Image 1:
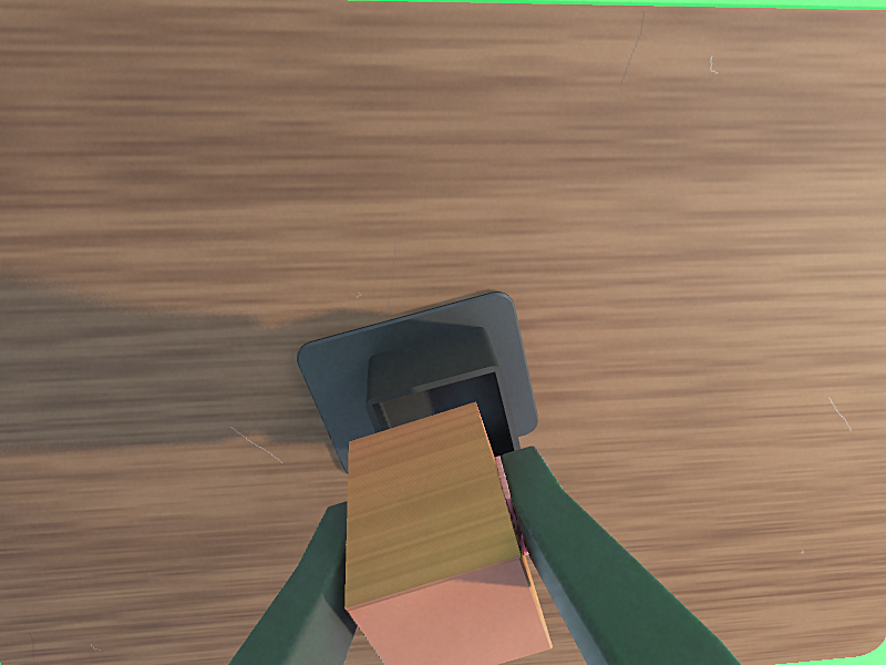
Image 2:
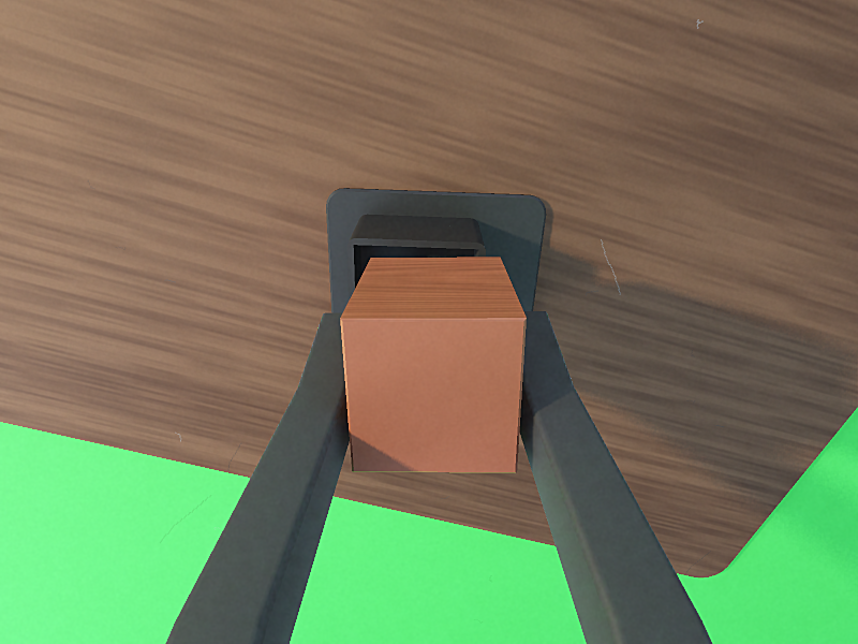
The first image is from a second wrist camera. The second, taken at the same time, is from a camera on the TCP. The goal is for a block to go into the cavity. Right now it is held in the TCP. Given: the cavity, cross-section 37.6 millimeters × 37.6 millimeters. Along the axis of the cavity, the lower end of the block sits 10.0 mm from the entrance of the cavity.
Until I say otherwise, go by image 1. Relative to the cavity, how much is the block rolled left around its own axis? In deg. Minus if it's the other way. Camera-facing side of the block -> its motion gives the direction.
+3
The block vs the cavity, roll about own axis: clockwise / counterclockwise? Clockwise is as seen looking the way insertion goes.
counterclockwise
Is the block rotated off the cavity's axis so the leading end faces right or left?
left
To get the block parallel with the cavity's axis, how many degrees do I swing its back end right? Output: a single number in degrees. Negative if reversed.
-2
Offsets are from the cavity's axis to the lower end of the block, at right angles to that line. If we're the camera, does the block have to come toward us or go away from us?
toward us
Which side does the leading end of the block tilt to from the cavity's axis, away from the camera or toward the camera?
toward
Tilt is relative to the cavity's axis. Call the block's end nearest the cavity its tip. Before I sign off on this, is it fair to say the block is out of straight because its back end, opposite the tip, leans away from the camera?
Yes
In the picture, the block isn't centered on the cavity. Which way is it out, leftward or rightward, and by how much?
Leftward, 6.4 mm
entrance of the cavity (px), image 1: (448, 437)
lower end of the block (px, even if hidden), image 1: (431, 465)
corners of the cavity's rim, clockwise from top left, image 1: (372, 404), (495, 371), (518, 467), (406, 496)
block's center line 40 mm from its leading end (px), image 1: (450, 590)
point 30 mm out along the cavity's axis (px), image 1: (460, 508)
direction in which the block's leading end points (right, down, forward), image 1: [-0.13, -0.51, 0.85]
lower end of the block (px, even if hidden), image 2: (435, 317)
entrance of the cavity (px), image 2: (414, 304)
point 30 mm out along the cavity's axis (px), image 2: (411, 351)
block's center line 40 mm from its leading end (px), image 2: (434, 379)
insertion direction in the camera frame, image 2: [0.01, -0.45, 0.89]
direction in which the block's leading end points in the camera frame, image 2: [0.02, -0.36, 0.93]
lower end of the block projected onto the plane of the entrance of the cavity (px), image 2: (435, 303)
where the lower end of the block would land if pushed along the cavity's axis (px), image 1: (428, 444)
